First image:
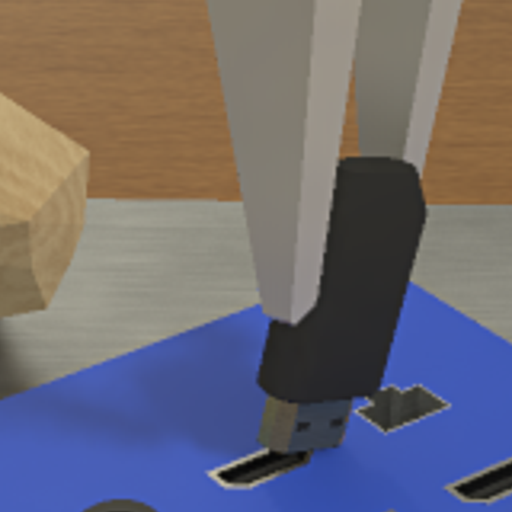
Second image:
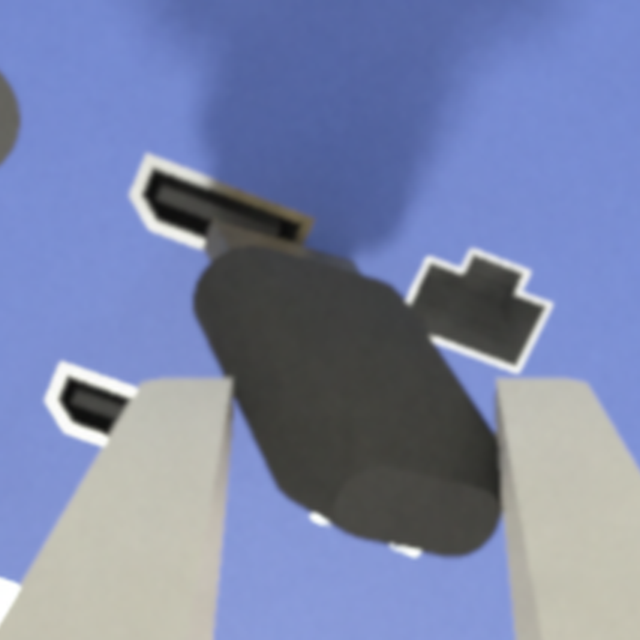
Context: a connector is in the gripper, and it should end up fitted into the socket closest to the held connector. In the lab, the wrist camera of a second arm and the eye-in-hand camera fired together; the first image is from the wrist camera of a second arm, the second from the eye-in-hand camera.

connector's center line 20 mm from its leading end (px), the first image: (336, 315)
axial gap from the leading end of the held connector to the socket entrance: 2.0 mm
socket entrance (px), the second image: (218, 218)
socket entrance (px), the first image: (265, 465)
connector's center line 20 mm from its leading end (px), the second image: (336, 369)
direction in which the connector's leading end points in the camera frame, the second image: [-0.29, -0.46, 0.84]
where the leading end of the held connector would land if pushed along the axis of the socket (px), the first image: (303, 455)
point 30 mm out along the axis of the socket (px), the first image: (268, 282)
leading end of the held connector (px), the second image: (274, 261)

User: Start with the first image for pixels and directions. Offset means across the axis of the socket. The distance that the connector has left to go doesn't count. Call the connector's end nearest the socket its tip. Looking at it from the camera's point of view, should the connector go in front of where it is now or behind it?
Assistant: front

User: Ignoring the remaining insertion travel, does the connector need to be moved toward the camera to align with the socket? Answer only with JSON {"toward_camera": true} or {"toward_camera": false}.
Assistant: {"toward_camera": true}

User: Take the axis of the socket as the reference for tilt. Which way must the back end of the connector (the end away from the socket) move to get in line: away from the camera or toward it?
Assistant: Toward it

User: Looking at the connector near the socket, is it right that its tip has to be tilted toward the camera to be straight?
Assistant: No
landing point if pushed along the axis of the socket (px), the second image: (274, 252)

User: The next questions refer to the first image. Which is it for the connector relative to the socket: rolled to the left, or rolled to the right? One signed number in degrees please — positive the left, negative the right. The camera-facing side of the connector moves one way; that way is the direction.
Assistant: 0.6
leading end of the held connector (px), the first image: (303, 444)

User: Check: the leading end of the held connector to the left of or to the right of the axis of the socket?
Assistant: right

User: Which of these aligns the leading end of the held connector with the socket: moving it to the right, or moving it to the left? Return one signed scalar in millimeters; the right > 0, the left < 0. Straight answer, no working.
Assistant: -5.4

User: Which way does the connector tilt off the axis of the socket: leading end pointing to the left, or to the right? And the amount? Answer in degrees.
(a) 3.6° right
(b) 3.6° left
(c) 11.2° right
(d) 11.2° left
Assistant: d

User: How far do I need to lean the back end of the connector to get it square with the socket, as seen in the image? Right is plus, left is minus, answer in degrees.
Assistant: -11.2°

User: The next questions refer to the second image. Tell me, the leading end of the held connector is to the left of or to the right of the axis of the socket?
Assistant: right

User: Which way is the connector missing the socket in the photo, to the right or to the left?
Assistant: It's missing it to the right.
